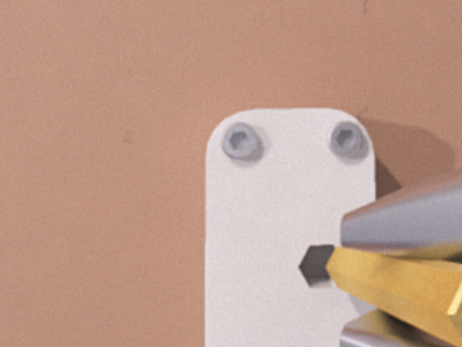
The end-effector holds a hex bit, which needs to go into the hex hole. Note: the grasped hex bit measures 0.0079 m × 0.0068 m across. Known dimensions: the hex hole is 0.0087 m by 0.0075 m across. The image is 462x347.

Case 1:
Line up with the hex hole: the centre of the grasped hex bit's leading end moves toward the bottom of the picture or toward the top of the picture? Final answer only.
Down
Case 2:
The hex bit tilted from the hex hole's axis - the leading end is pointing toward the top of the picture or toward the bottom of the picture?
Down
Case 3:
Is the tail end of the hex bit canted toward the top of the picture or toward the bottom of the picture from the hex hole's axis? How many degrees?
6° up
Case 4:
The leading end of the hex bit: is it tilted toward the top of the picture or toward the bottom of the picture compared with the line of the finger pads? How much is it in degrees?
10° down
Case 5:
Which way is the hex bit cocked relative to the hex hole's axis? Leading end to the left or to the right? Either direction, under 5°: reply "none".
none
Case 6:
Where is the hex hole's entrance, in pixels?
(321, 266)
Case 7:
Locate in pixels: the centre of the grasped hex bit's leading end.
(347, 266)
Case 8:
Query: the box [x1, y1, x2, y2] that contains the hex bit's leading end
[329, 248, 365, 284]
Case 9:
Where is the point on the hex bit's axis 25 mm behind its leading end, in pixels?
(378, 276)
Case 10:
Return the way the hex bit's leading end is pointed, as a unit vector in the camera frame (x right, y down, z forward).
[-0.15, 0.21, 0.96]
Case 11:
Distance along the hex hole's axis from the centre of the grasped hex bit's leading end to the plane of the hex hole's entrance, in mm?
Unclear from nearly end-on: probably 0 to 9 mm. A side view would settle it.
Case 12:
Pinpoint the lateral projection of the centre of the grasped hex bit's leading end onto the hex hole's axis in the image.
(326, 271)
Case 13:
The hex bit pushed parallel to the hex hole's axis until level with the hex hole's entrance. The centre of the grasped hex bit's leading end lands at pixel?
(342, 261)
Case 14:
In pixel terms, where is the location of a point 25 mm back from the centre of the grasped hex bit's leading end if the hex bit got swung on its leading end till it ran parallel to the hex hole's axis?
(378, 294)
